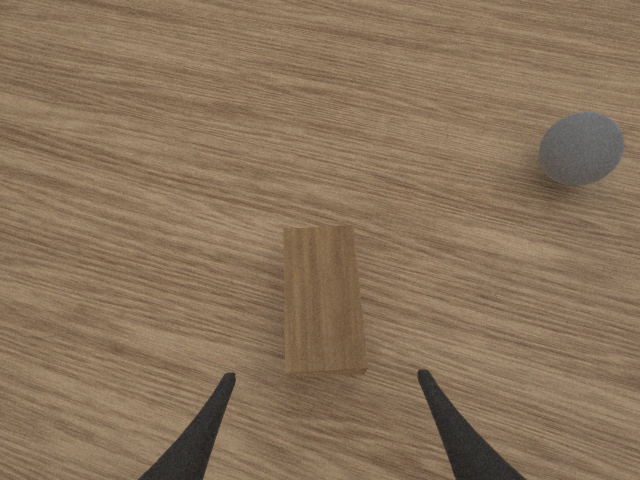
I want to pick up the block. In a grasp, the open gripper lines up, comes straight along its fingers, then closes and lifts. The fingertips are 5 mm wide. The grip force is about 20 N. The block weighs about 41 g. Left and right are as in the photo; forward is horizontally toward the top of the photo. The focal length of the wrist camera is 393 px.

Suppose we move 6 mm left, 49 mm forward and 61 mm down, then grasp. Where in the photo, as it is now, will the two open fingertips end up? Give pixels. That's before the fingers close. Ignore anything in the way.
(256, 301) and (375, 299)

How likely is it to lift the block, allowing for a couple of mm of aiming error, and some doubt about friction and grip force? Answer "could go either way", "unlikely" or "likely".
likely
